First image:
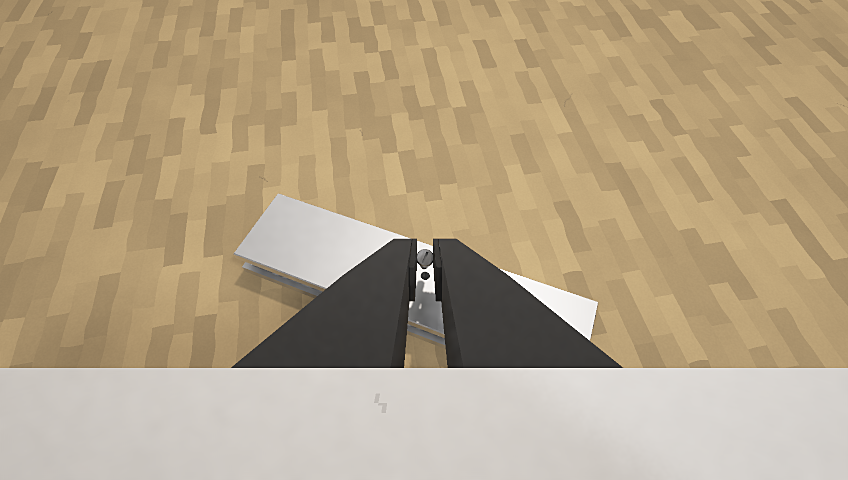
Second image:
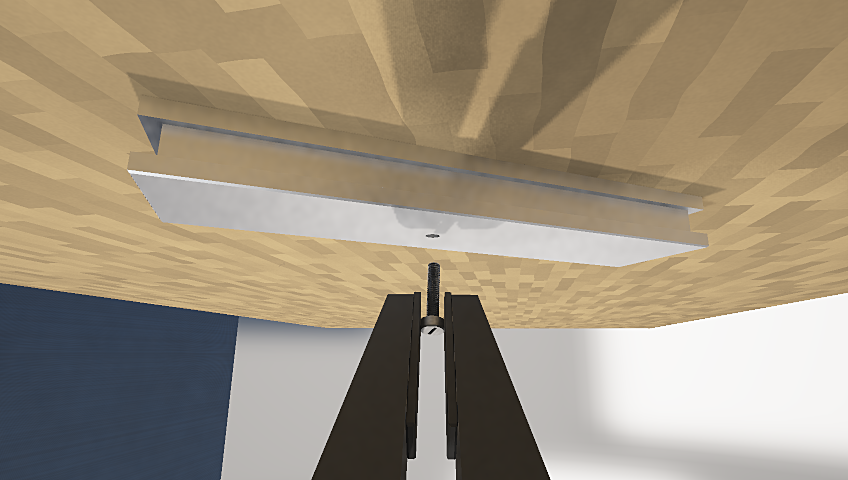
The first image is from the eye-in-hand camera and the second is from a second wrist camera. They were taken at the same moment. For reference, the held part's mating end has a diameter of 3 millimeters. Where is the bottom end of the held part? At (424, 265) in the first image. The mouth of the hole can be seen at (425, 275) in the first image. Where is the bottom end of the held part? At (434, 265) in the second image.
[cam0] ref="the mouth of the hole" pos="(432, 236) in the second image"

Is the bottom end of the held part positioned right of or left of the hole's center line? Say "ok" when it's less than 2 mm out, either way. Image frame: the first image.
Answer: ok
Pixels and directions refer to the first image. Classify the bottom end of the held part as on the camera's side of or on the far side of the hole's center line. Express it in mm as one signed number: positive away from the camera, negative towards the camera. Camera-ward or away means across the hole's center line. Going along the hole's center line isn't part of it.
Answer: +0.3
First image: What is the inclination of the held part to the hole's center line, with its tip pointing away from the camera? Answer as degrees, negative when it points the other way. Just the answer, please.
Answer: +21
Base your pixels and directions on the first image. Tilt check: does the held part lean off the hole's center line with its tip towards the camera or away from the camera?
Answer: away
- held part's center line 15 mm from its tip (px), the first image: (425, 258)
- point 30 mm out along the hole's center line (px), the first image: (425, 230)
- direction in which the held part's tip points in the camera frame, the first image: [-0.02, 0.20, 0.98]
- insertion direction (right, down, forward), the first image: [0.00, 0.54, 0.84]
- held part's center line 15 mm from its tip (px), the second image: (432, 321)
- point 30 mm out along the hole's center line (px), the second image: (431, 361)
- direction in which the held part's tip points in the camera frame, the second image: [0.04, -0.82, 0.58]
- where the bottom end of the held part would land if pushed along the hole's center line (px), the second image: (434, 236)
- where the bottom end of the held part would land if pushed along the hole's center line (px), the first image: (424, 275)
